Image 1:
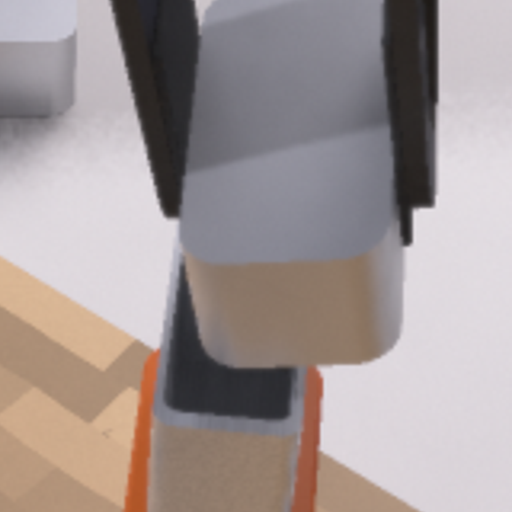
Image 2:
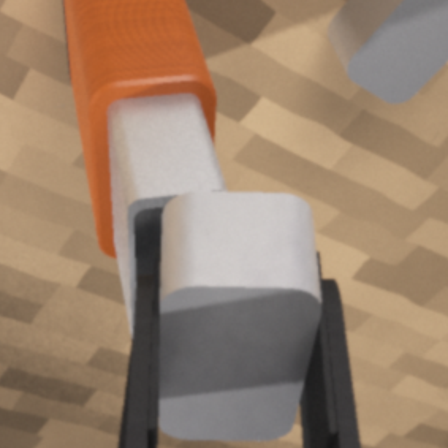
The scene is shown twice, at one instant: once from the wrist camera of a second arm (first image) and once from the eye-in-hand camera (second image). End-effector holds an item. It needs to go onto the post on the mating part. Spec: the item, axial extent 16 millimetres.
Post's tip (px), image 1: (237, 313)
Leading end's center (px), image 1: (308, 224)
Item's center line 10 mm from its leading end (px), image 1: (298, 157)
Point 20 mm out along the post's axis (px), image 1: (250, 172)
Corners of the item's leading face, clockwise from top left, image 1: (225, 97), (411, 87), (401, 365), (197, 371)
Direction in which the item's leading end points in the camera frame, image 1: [0.20, 0.60, 0.78]
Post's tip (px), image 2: (177, 276)
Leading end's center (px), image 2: (230, 282)
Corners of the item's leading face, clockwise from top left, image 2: (162, 188), (317, 192), (283, 356), (161, 353)
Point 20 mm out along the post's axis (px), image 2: (201, 373)
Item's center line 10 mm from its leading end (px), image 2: (231, 337)
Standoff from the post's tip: 8.2 mm
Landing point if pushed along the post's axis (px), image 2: (219, 244)
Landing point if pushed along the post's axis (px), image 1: (301, 280)
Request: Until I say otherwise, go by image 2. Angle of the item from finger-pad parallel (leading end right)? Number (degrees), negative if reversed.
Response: 0
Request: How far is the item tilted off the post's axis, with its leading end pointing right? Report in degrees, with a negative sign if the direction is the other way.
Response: 11
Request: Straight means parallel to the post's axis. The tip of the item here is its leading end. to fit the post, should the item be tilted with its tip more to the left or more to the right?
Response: left
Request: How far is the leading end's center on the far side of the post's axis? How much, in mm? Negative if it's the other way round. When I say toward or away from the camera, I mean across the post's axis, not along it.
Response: -4.6
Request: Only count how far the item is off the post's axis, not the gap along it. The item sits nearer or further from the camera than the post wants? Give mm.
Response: Nearer, 4.6 mm.
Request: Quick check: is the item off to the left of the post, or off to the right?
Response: It's off to the right.
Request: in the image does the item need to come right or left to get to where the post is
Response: left
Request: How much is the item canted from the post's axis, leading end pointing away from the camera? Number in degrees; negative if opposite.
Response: -3
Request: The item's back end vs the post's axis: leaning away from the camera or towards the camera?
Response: Away
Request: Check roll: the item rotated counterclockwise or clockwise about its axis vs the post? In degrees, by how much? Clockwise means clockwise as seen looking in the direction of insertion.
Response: 0°
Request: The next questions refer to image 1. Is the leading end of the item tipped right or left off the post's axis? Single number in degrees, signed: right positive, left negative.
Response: 10
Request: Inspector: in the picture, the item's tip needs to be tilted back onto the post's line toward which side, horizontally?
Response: Left
